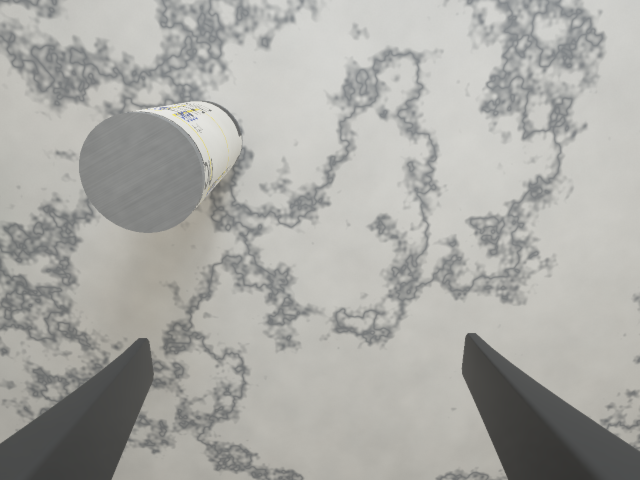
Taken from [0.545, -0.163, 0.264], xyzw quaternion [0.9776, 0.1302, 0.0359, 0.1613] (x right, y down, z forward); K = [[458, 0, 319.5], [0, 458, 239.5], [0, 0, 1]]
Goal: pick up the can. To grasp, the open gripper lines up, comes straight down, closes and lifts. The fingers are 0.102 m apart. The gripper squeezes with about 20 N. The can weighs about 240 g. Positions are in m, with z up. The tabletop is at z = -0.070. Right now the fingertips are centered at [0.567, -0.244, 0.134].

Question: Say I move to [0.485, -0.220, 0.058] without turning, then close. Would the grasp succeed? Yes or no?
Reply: Yes
